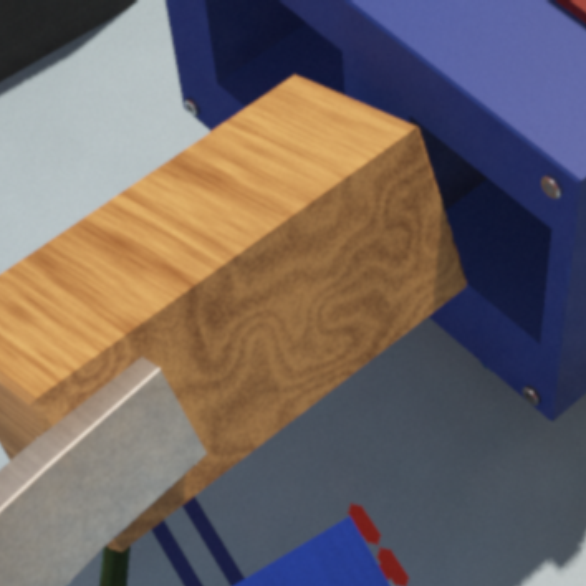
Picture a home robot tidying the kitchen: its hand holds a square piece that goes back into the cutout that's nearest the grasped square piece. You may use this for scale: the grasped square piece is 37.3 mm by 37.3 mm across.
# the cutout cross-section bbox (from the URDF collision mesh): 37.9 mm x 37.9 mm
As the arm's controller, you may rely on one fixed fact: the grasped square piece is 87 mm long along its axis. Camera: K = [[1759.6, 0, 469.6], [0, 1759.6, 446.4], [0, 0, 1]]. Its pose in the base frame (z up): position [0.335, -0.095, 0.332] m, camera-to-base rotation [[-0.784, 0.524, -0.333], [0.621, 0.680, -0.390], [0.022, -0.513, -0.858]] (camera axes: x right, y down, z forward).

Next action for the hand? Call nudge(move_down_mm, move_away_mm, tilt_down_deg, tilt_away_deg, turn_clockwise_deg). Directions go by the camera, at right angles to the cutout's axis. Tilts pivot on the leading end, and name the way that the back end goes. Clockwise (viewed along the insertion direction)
nudge(19.3, -0.3, 1, -1, 22)
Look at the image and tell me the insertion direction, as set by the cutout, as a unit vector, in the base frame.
[-0.99, -0.11, 0.00]
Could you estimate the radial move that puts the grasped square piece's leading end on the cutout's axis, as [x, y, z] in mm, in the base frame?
[-1.9, 16.8, -9.3]
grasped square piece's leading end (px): (385, 177)
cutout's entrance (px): (476, 233)
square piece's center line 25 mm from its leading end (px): (287, 248)
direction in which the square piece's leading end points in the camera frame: [0.72, -0.59, 0.37]
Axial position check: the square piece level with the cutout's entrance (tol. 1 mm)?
no
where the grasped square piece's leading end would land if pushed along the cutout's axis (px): (417, 154)
